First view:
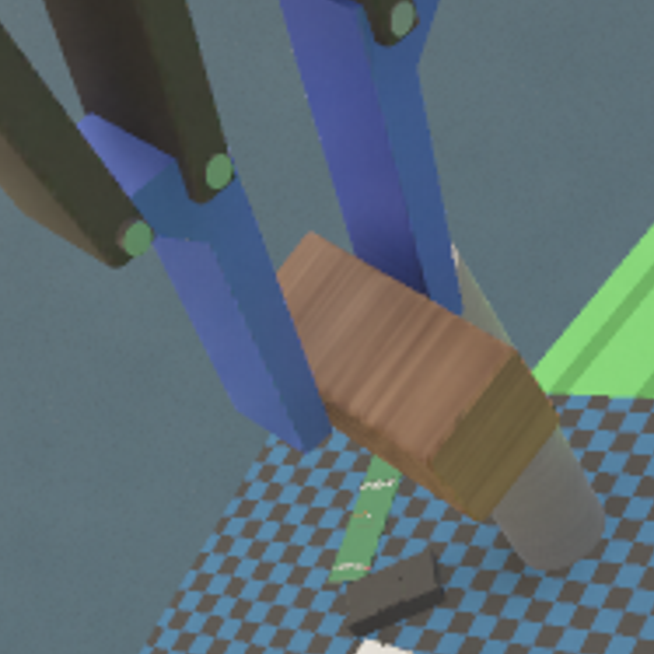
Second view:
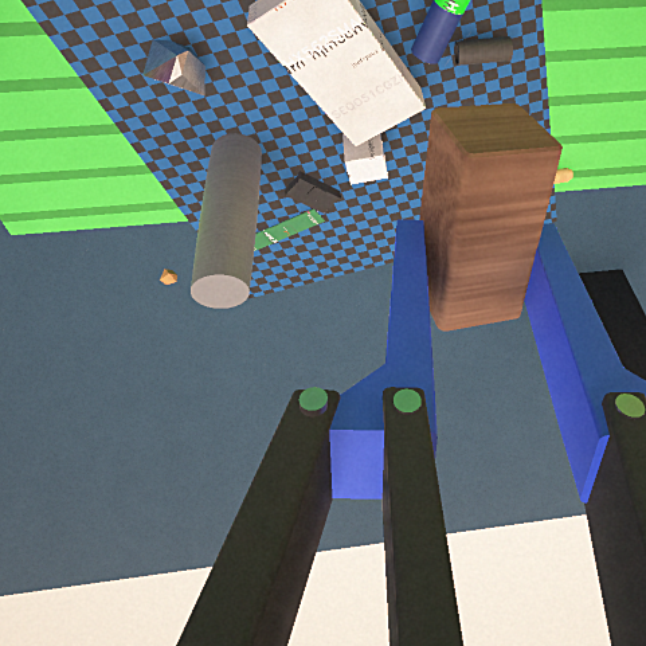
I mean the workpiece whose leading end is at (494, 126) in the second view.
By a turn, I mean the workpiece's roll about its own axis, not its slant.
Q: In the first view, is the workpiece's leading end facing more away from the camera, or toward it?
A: Toward
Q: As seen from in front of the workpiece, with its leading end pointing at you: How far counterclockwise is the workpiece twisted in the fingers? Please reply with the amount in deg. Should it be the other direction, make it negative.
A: +17
